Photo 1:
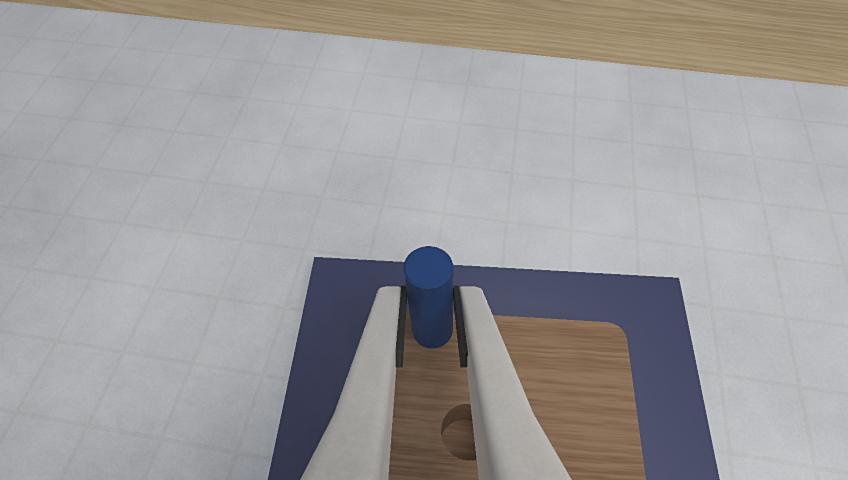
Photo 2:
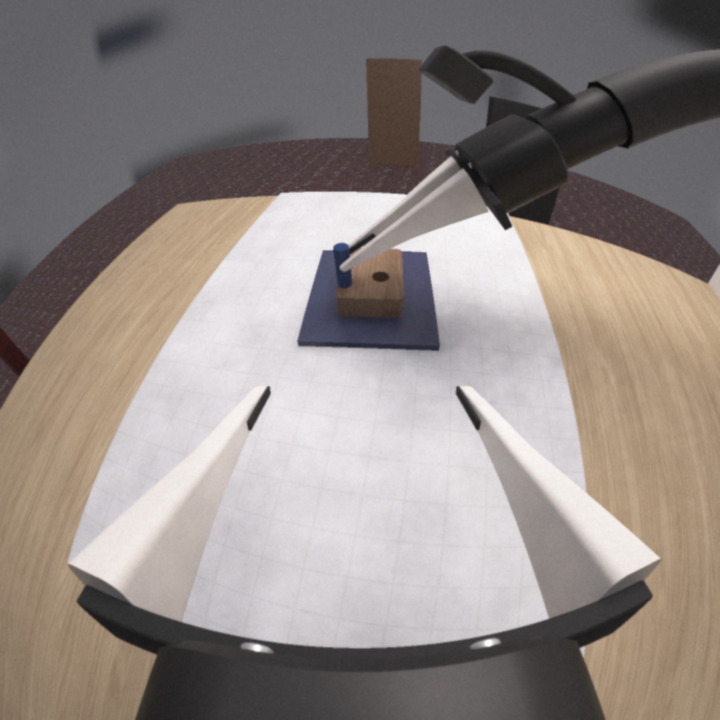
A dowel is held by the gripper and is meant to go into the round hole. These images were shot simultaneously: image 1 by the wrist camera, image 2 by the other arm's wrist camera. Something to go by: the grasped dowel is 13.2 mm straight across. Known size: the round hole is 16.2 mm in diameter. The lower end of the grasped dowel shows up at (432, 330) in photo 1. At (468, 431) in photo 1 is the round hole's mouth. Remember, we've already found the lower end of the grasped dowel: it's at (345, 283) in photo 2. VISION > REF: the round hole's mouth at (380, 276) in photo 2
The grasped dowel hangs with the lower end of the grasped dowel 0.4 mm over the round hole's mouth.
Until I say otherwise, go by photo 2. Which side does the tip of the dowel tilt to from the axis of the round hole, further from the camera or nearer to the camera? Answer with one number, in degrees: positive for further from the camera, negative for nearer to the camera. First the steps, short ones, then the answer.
Tip at (345, 283)
30 mm back along its center line: (342, 256)
If it were straight, that would be at (343, 255)
The difference has a component of 0.6 px nearer to the camera
At about 0.65 px/mm, that's 0.6 / 0.65 = 0.9 mm
Its back end leans asin(0.9 / 30) = 2° that way, so its tip points further from the camera
Final answer: 2
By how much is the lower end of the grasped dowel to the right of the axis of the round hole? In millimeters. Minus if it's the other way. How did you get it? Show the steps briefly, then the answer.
Tip at (345, 283), round hole at (380, 276)
Gap along the axis ≈ 0.4 mm
Pushed straight in, it lands at (345, 284)
Its miss has a component of 35.5 px to the left
Scale that way ≈ 1.11 px/mm
Offset = 35.5 / 1.11 = 32.0 mm
Final answer: -32.0
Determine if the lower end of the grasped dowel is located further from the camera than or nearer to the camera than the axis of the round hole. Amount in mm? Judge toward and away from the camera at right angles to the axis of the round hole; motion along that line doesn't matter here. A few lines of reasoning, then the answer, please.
Photo 2: tip at (345, 283), round hole at (380, 276)
Photo 1: tip at (432, 330), round hole at (468, 431)
Let g be the gap along the axis, d the offset away from photo 2's camera, and s the offset to the right in photo 2
s ≈ -31.9 mm
In photo 2 it looks -6.9 mm out along the axis: 0.8 g + 0.6 d + 0.04 s = -6.9
In photo 1 it looks -18.7 mm across the axis (right is positive): 0.96 d + 0.29 s = -18.7
Solving: g = 0.4 mm, d = -9.8 mm
Final answer: Nearer, 9.8 mm
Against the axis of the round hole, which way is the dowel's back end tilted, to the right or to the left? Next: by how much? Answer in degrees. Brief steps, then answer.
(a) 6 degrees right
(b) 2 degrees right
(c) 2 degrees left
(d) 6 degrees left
Tip at (345, 283)
30 mm back along its center line: (342, 256)
If it were straight, that would be at (343, 255)
The difference has a component of 1.0 px to the left
At about 1.21 px/mm, that's 1.0 / 1.21 = 0.8 mm
Its back end leans asin(0.8 / 30) = 2° that way, so its tip points to the right
Final answer: c
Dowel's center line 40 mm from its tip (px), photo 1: (428, 266)
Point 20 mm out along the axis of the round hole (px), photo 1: (472, 413)
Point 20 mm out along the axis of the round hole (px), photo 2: (380, 258)
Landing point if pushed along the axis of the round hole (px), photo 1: (432, 330)
